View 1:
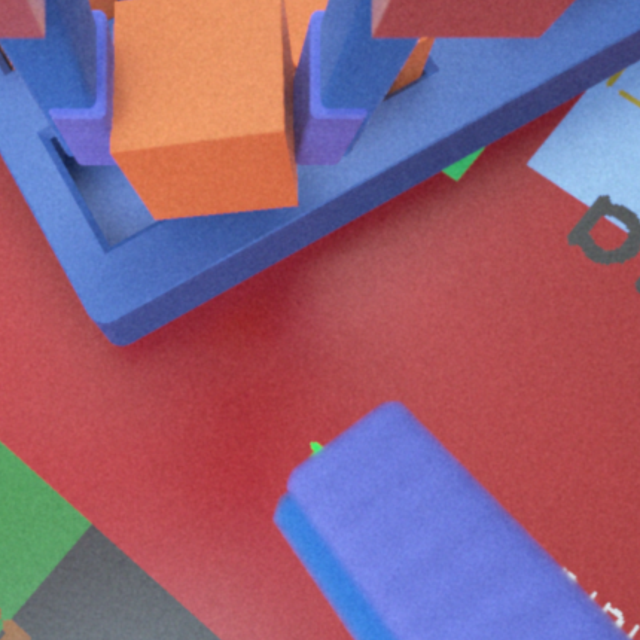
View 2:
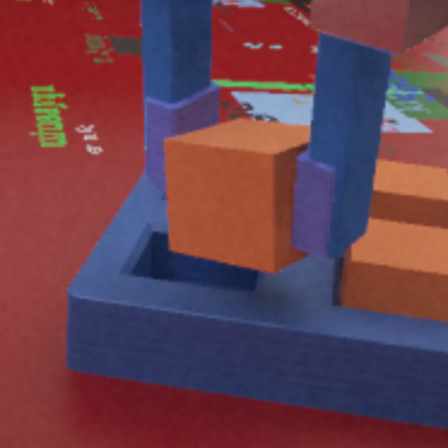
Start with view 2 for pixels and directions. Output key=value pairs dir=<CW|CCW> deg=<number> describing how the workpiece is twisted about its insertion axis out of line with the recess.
dir=CW deg=29
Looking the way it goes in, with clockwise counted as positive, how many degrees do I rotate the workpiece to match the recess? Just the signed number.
-29
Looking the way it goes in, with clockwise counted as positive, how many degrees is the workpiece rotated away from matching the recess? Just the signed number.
+29
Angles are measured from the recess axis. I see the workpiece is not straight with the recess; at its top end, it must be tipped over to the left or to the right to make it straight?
It must be tipped to the right.
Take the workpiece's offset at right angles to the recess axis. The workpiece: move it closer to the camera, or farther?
Farther
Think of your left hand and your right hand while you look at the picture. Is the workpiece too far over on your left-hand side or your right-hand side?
It's too far over on the right-hand side.
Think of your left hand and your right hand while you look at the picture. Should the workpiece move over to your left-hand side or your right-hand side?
It should move over to the left-hand side.
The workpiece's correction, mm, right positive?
-14.4 mm
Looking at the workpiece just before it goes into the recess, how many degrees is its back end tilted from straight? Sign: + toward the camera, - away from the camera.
-5°
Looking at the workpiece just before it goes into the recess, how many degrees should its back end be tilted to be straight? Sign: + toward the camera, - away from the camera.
+5°
